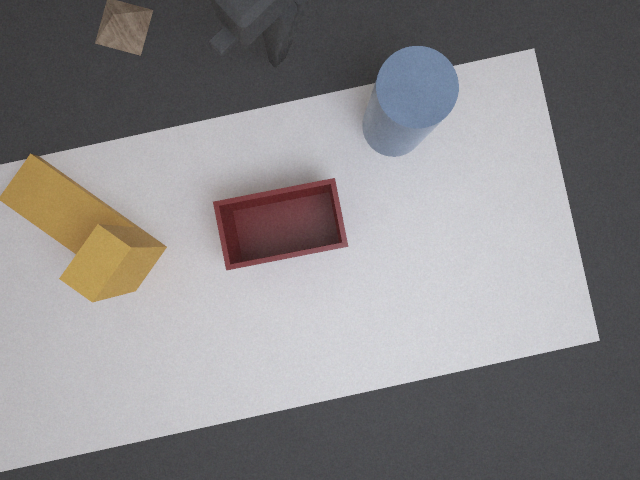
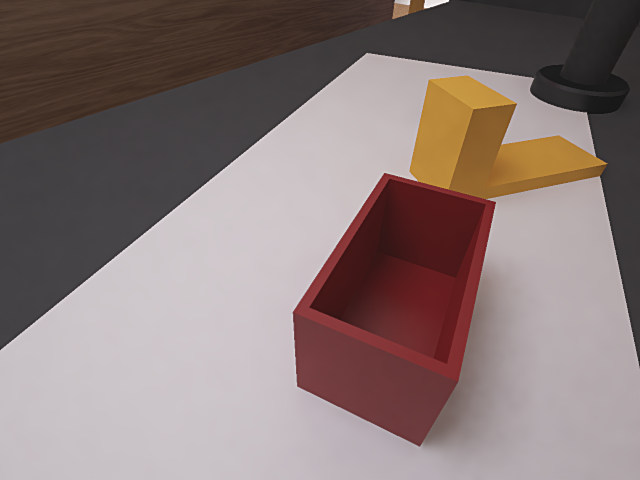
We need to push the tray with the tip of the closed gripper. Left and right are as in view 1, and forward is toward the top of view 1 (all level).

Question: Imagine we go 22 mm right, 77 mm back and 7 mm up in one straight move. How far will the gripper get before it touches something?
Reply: All the way
